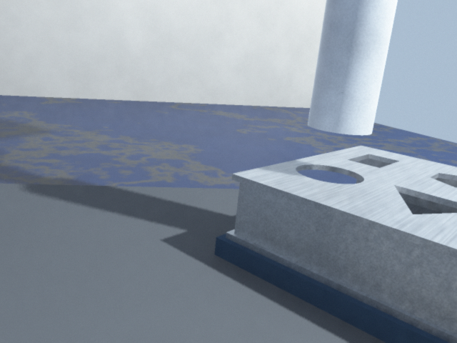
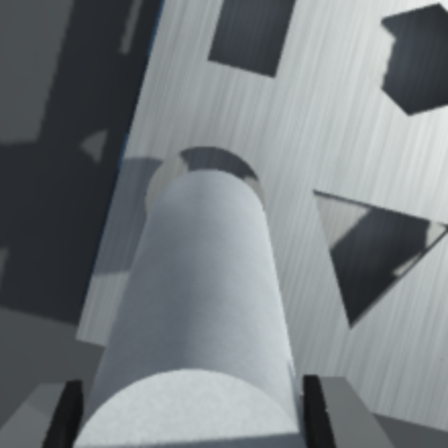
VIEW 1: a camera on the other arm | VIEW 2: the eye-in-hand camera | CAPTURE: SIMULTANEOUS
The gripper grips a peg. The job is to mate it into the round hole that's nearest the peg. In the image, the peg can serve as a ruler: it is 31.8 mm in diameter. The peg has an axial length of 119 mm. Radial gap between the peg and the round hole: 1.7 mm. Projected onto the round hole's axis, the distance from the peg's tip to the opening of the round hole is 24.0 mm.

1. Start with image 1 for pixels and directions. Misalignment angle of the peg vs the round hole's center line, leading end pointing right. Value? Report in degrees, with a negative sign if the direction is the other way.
0
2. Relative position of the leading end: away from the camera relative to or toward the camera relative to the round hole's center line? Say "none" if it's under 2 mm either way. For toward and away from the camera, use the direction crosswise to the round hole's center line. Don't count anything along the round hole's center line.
none
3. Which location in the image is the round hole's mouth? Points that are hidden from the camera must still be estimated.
[329, 173]
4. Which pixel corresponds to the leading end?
[339, 128]
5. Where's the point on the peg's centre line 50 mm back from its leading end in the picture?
[356, 24]
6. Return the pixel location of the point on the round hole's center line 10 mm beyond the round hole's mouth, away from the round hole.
[332, 155]
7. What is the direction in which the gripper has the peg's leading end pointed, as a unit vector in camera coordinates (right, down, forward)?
[-0.10, 0.96, 0.27]
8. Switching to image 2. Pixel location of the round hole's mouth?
[204, 205]
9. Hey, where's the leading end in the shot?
[206, 229]
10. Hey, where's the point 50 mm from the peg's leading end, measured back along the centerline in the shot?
[202, 297]
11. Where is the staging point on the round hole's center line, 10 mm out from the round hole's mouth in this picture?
[204, 214]
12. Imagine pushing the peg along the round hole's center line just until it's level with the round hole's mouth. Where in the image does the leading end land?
[208, 206]
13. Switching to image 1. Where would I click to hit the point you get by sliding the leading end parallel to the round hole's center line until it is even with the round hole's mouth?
[331, 174]
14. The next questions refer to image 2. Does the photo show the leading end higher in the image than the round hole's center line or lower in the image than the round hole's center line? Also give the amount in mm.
Lower, 0.2 mm
